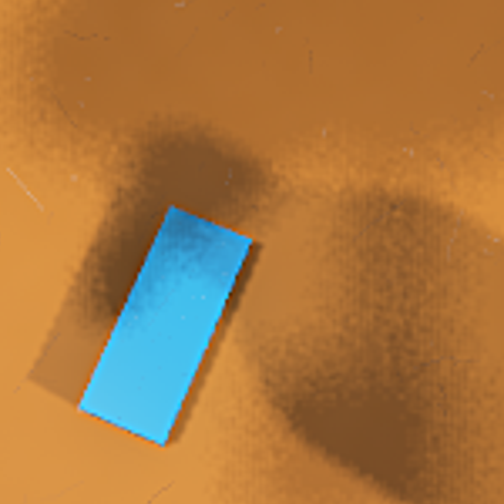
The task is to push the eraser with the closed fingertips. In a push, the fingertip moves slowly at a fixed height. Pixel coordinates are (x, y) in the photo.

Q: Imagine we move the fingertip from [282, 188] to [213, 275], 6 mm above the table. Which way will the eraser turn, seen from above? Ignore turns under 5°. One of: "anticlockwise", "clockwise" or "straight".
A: straight
